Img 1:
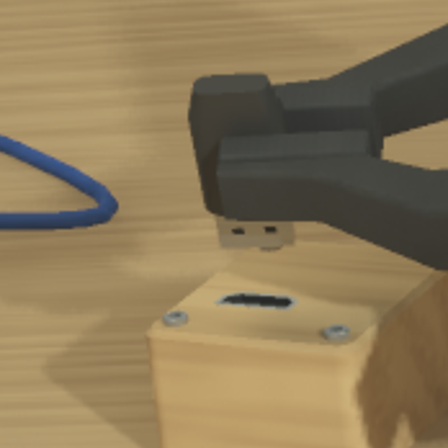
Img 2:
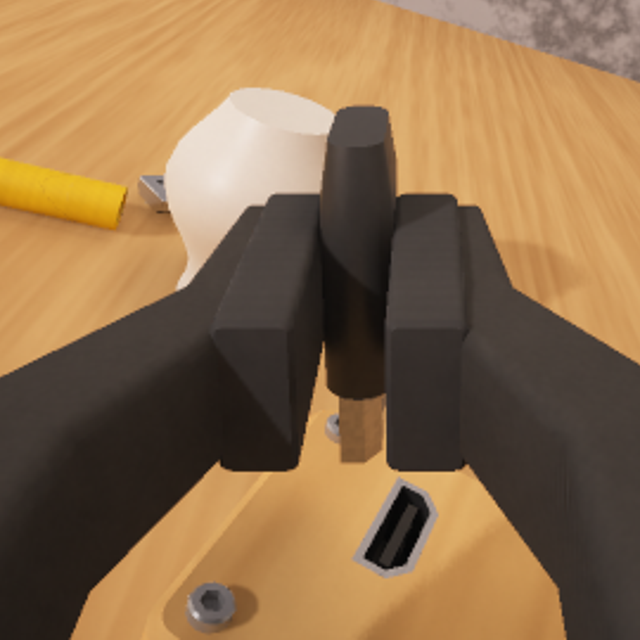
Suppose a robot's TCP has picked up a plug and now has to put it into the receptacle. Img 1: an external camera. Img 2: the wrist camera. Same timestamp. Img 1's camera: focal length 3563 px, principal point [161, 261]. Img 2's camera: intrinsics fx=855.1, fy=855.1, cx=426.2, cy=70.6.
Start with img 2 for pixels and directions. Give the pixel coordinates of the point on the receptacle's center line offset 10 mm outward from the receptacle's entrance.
[425, 463]
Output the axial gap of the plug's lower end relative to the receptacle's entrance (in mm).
15.6 mm
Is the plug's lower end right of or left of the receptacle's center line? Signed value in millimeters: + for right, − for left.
-8.3
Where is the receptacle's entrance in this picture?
[401, 528]
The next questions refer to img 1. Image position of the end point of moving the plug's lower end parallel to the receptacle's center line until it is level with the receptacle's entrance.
[267, 317]
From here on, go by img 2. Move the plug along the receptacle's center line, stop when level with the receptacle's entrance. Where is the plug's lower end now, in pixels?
[328, 529]
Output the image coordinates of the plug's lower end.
[365, 423]
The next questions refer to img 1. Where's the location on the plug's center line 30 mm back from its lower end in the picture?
[235, 112]
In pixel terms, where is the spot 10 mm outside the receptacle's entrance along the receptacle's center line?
[252, 252]
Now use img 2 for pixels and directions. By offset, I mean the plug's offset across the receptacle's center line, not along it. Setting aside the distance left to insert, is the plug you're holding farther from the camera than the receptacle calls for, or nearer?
Nearer
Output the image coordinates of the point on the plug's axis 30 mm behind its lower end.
[360, 183]
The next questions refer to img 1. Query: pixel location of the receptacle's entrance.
[258, 300]
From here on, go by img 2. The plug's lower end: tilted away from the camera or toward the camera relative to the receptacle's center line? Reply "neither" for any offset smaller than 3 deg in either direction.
away
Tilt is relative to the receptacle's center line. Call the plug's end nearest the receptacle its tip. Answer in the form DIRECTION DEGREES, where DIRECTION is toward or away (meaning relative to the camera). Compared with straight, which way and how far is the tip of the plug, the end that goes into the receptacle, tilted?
away 4
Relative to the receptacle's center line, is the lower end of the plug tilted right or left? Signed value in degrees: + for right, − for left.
17
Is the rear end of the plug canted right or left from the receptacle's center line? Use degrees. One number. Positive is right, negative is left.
-17
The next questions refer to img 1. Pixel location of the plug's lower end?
[258, 240]
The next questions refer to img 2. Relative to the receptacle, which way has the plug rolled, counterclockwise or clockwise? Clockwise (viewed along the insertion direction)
counterclockwise
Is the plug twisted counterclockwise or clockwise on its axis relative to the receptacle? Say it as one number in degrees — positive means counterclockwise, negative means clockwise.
19
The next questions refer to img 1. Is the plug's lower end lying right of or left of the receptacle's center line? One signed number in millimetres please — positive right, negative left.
1.4
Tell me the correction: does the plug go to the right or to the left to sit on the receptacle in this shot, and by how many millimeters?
To the left, 1.4 millimeters
